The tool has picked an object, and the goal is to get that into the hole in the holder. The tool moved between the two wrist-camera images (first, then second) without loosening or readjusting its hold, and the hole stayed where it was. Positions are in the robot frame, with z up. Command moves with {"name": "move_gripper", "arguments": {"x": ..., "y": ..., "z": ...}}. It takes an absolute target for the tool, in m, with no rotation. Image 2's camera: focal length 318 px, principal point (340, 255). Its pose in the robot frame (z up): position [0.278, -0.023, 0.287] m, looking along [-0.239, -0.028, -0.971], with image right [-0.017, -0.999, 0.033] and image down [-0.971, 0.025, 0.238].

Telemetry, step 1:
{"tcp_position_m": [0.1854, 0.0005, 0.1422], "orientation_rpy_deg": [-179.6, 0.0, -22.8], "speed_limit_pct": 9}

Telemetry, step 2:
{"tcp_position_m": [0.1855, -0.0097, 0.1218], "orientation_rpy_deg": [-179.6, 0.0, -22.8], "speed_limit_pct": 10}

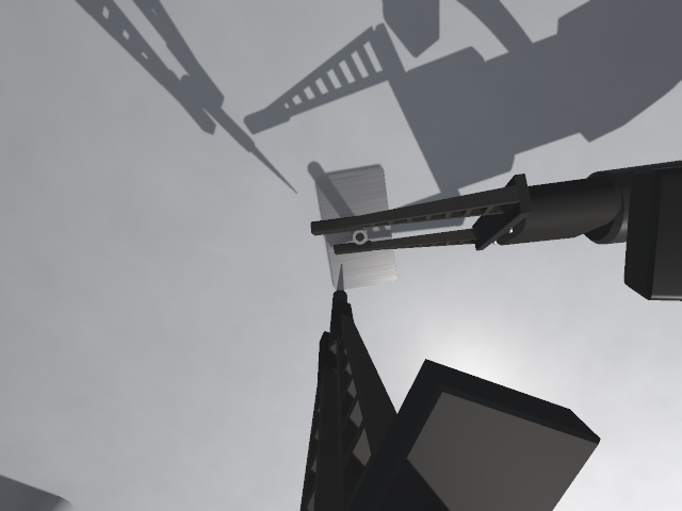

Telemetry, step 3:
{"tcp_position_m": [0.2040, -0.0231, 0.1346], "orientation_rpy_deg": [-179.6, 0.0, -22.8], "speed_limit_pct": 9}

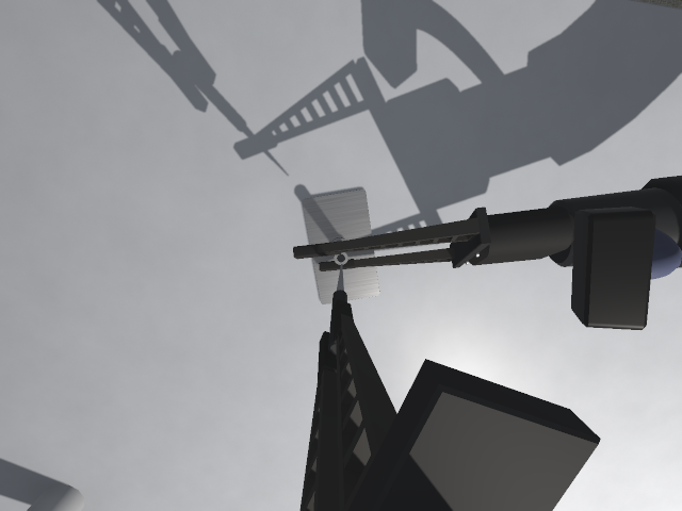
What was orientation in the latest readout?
[-179.6, 0.0, -22.8]

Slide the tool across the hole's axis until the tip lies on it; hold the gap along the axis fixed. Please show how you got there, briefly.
Now at [0.2040, -0.0231, 0.1346]
Move by [0.0011, 0.0000, 0.0000]
x: 0.2040 + 0.0011 = 0.2051
y: -0.0231 + 0.0000 = -0.0231
z: 0.1346 + 0.0000 = 0.1346
Final answer: {"name": "move_gripper", "arguments": {"x": 0.2051, "y": -0.0231, "z": 0.1346}}
